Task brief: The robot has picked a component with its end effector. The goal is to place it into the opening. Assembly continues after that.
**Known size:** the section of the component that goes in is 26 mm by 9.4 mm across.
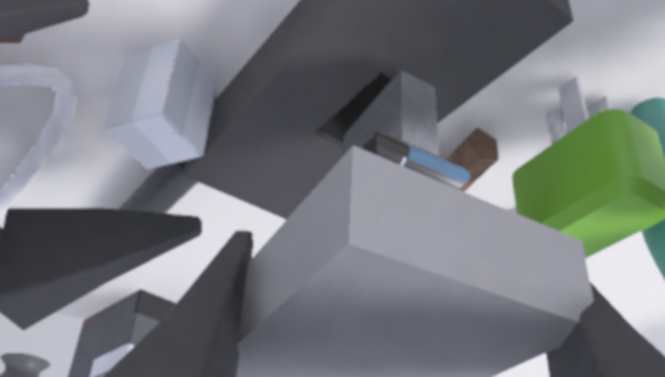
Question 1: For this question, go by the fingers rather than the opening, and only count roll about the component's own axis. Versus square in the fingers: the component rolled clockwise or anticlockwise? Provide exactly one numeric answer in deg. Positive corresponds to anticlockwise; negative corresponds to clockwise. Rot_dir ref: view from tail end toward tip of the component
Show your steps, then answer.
Across its tip, its midline runs from (371, 103) to (402, 117)
Square in the fingers, that would run from (368, 109) to (405, 111)
So it's rolled about 29° clockwise
Final answer: -29
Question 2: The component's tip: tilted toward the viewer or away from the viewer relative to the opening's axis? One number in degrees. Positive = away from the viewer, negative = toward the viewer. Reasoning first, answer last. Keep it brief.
If it were straight, the component would be seen about 46° from end-on
It's seen about 46° from end-on
Its tail end leans 46 - 46 = 0°
Final answer: 0
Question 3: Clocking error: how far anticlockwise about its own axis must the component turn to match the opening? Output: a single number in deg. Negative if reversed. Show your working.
Across its tip, its midline runs from (371, 103) to (402, 117)
Matched to the opening, that would run from (373, 101) to (401, 118)
So it's rolled about 7° anticlockwise
Final answer: -7
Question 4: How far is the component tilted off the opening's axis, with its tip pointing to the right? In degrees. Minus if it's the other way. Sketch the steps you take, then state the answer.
Tip at (387, 110)
50 mm back along its center line: (386, 293)
If it were straight, that would be at (387, 295)
The difference has a component of 1.0 px to the left
At about 5.03 px/mm, that's 1.0 / 5.03 = 0.2 mm
Its tail end leans asin(0.2 / 50) = 0° that way
Final answer: 0
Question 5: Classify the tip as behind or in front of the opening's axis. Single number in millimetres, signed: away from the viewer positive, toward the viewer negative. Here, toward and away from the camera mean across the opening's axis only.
-7.3
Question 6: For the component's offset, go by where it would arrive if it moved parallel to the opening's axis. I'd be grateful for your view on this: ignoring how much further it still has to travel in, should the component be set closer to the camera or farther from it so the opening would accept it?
farther
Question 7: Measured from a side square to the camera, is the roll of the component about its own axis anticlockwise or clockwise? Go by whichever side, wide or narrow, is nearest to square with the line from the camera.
clockwise
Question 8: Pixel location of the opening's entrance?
(363, 114)
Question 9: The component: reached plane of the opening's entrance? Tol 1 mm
no
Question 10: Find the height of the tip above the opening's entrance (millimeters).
5.5
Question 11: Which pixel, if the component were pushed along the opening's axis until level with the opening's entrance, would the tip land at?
(387, 93)
